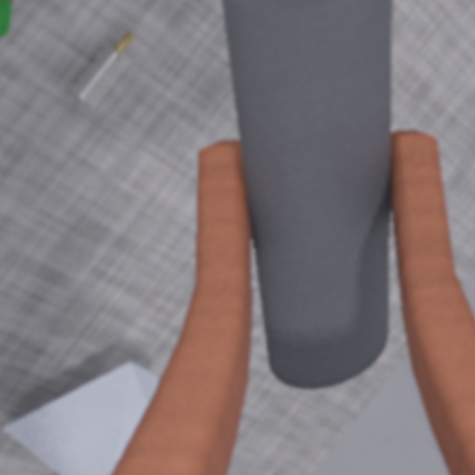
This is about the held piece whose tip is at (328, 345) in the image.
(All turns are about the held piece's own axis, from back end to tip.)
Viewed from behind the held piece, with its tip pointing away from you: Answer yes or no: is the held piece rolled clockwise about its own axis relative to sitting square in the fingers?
No
